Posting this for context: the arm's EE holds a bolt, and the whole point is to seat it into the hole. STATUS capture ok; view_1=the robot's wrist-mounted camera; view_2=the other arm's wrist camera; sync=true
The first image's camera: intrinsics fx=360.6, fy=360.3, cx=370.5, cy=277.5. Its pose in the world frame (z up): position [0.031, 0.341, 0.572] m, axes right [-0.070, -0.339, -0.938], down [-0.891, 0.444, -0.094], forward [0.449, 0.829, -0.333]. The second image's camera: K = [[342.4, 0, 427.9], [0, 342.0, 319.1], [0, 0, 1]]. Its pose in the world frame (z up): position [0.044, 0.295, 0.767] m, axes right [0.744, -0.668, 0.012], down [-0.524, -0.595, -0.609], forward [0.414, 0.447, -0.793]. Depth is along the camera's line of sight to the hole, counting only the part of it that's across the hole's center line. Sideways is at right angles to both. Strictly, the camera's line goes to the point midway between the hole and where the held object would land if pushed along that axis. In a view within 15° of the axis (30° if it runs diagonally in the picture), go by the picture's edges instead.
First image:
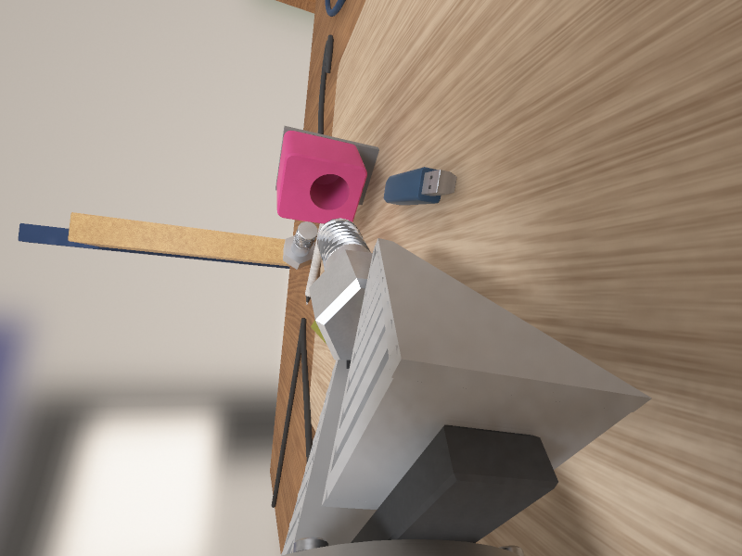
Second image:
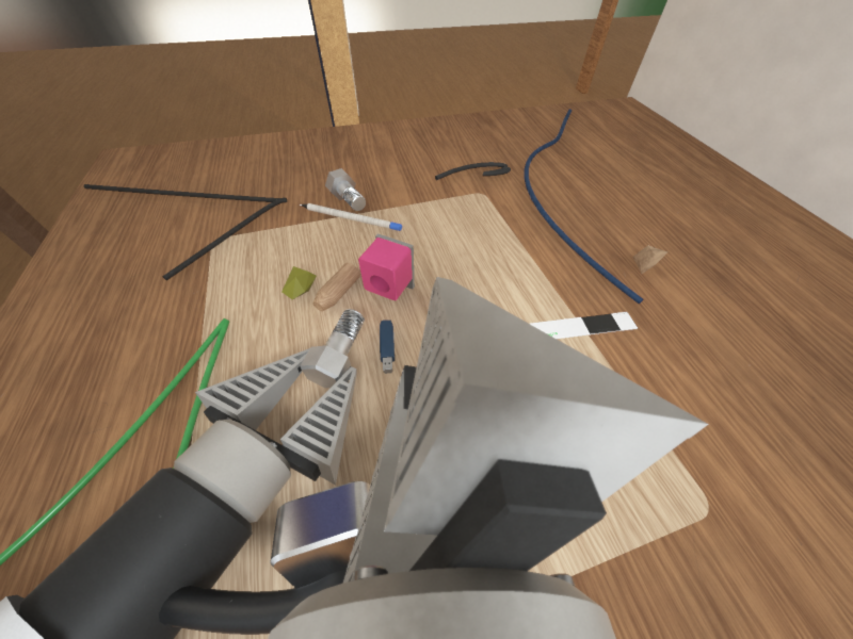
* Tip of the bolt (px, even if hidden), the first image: x=338, y=237
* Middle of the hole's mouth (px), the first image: x=329, y=192
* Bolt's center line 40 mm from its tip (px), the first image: x=357, y=286
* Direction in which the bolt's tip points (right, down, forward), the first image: [-0.25, -0.52, 0.82]
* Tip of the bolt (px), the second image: x=354, y=316
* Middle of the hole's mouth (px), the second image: x=379, y=284
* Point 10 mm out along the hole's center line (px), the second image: x=374, y=291
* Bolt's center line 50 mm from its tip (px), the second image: x=328, y=364
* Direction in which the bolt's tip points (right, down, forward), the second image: [0.28, -0.76, 0.58]
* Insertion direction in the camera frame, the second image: [0.43, -0.71, 0.55]
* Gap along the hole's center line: 42.9 mm
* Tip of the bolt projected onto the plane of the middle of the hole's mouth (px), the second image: x=379, y=283
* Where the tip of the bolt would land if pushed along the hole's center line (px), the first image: x=328, y=192
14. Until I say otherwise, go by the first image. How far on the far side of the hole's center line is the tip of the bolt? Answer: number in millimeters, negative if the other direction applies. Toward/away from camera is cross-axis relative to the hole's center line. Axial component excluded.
-0.4
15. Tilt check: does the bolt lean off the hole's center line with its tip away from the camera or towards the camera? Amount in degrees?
Away, 8°
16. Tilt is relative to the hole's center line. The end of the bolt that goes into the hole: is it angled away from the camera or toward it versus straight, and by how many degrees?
Away from the camera, 8°
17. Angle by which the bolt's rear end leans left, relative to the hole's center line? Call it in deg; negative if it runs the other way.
-4
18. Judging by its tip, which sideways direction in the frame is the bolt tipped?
Left
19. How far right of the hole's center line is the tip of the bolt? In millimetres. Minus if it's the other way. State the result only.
-0.8
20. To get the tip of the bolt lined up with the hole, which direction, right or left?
Right
